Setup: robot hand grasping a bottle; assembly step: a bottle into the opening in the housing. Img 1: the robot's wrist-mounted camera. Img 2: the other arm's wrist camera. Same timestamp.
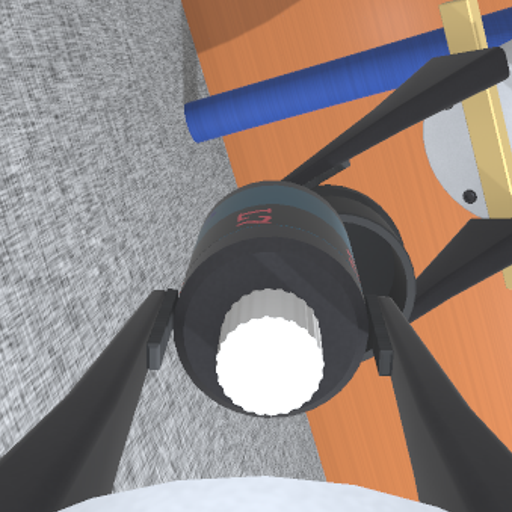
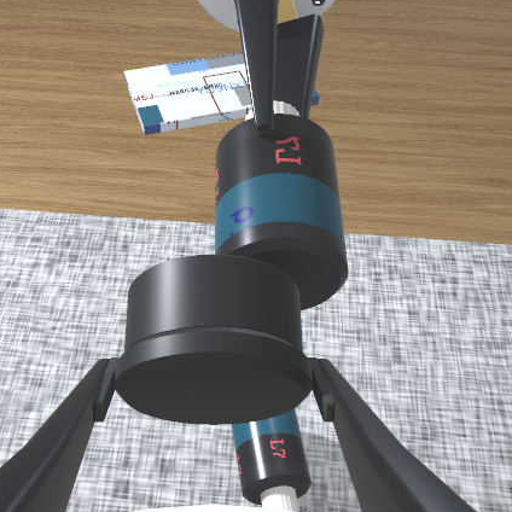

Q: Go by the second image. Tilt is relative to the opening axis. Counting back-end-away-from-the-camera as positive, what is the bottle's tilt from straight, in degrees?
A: 4 degrees
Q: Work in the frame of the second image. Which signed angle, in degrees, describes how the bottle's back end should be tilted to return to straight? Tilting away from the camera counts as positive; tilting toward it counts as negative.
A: -4°
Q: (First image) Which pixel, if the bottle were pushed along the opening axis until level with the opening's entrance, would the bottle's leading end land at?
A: (270, 239)
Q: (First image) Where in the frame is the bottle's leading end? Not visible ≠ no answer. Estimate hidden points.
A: (273, 252)
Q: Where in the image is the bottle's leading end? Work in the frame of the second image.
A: (281, 283)
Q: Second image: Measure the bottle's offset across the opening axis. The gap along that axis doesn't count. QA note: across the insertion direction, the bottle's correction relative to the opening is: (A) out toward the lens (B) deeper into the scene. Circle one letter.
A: A
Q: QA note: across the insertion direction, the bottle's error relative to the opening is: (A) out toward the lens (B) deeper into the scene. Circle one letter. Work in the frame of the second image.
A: B
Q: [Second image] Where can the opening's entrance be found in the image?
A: (213, 297)
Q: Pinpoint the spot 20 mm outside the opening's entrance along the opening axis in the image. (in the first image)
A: (347, 325)
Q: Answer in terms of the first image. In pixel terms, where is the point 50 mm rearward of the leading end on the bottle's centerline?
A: (270, 350)
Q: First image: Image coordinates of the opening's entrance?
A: (334, 292)
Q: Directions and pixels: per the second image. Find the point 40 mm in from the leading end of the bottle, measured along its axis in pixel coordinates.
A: (274, 163)
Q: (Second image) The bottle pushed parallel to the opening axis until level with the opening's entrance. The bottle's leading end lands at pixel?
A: (283, 317)
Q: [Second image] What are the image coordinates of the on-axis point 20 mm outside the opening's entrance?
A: (213, 224)
